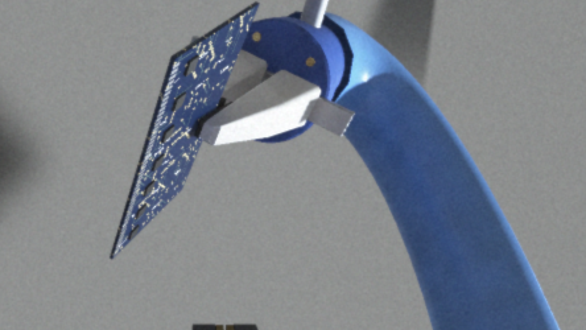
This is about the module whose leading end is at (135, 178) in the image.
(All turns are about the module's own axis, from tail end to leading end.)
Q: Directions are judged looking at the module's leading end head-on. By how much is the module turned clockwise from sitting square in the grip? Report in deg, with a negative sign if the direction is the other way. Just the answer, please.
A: 5

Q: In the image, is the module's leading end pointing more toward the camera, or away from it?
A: toward

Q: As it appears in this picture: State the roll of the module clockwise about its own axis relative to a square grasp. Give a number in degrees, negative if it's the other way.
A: 5
